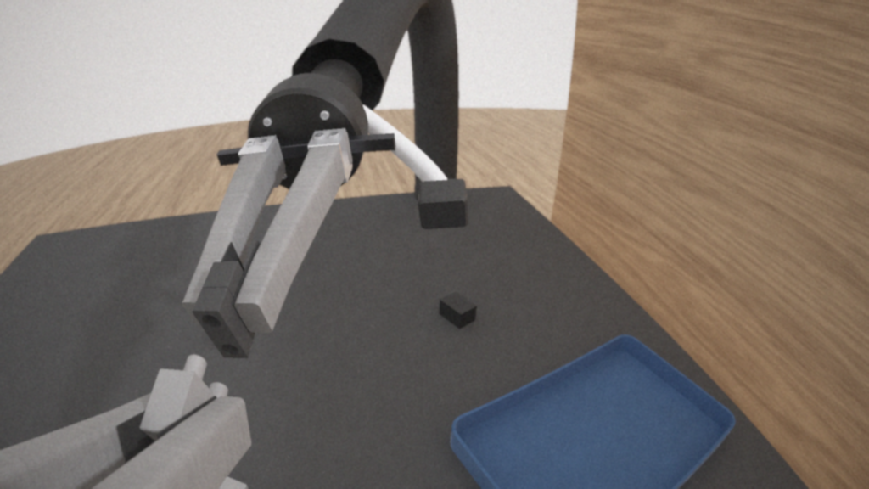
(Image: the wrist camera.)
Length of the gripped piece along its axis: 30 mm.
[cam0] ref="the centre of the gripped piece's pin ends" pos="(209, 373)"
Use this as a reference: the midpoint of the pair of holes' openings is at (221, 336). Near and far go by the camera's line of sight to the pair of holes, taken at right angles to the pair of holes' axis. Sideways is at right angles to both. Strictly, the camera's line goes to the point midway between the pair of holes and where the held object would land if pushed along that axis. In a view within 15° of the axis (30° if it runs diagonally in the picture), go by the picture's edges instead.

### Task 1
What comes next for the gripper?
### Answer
It's lined up and straight, so guide it straight in.
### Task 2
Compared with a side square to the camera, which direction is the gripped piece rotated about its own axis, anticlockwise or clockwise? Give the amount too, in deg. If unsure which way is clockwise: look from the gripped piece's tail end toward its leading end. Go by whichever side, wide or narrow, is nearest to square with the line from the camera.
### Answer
35.4° anticlockwise
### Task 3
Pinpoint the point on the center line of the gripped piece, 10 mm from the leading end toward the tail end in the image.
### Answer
(201, 399)
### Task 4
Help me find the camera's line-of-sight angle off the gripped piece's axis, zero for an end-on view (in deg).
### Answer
64.3
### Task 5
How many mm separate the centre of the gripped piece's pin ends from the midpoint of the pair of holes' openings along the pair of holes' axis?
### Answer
15.5 mm
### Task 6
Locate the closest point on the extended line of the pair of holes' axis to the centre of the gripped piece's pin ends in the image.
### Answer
(209, 373)
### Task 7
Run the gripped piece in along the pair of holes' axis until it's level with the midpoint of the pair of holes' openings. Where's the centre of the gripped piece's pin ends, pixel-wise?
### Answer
(221, 336)
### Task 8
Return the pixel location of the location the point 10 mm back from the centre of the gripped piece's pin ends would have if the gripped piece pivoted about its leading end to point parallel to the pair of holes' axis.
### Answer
(201, 399)
